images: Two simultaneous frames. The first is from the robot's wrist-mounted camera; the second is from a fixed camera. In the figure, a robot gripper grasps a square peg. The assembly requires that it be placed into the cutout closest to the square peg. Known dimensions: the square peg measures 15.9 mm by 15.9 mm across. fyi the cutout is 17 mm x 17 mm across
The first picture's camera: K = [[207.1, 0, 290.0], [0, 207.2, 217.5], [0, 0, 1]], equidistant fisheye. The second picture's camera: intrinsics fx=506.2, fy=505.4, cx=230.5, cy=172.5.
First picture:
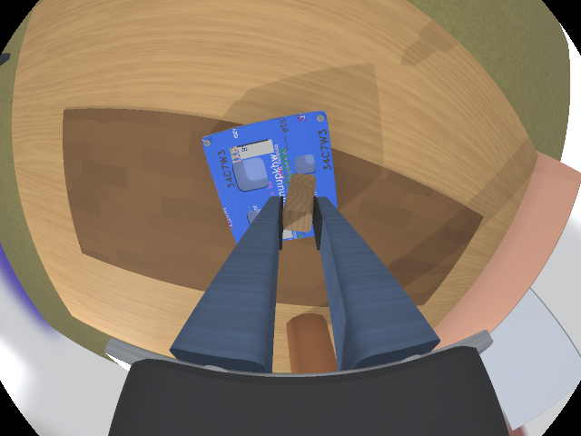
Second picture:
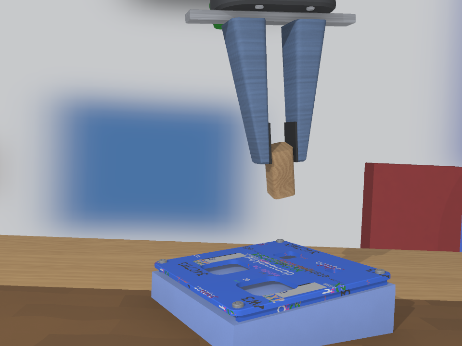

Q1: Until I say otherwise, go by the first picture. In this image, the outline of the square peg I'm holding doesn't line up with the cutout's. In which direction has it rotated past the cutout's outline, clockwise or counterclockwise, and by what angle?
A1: Clockwise, 11°.
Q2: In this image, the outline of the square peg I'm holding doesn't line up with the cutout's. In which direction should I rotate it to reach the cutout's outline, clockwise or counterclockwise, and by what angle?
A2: Counterclockwise, 11°.
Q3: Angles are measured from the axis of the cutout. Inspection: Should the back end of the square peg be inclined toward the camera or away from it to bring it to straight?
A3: The back end should be inclined 15° toward the camera.
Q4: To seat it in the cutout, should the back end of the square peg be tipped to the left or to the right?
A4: right
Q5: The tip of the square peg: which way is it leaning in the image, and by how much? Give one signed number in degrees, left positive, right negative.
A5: -12°
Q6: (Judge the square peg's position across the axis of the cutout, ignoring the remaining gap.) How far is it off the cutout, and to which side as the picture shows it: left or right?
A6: 4.2 mm to the left
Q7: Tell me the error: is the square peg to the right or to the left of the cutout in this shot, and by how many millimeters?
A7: To the left, 4.2 millimeters
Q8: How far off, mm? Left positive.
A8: 4.2 mm
